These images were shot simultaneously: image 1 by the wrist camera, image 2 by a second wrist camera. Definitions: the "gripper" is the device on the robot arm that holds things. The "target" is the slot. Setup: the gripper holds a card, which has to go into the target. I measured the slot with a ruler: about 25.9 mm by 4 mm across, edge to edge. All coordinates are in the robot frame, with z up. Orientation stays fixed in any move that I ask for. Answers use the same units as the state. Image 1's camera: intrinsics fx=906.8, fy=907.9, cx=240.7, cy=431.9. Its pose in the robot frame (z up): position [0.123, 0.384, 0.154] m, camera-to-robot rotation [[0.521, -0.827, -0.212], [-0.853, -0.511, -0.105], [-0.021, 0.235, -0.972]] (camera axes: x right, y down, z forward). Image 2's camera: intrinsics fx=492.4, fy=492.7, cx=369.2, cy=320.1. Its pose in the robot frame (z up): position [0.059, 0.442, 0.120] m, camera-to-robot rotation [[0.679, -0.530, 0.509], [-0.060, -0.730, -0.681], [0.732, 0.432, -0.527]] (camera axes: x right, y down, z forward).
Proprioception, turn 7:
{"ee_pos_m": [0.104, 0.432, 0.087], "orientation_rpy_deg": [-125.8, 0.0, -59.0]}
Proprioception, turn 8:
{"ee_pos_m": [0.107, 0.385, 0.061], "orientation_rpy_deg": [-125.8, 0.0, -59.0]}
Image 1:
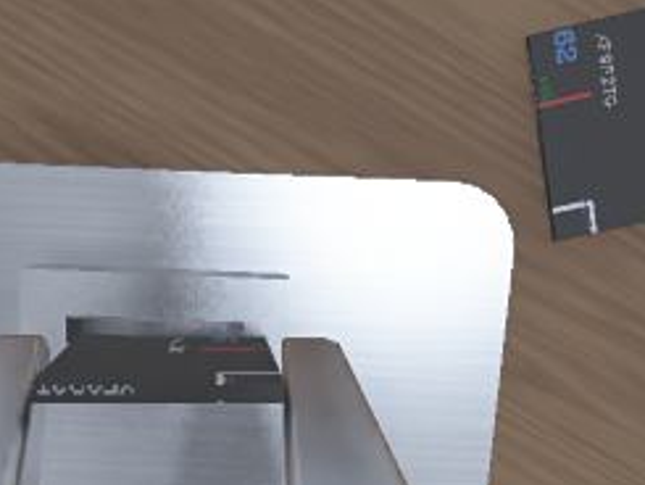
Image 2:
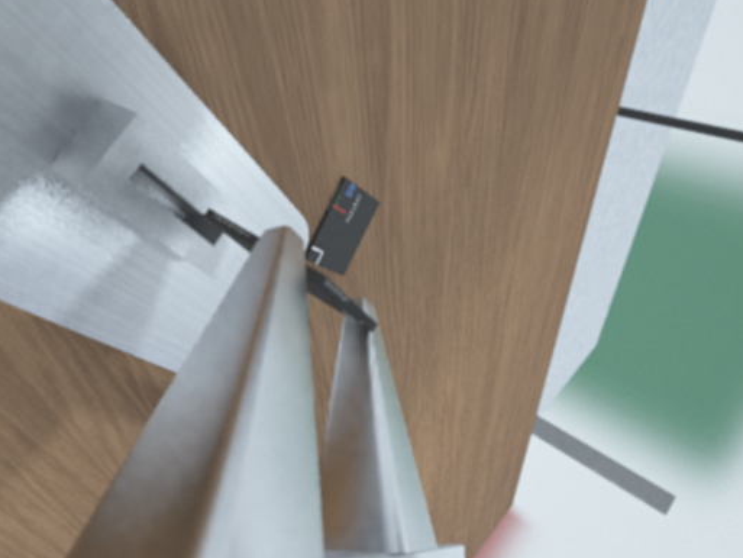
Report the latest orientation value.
[-125.8, 0.0, -59.0]

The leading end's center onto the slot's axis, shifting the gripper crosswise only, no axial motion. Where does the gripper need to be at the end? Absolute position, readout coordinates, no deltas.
[0.104, 0.388, 0.061]

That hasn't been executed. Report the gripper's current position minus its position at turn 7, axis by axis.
[0.003, -0.047, -0.026]
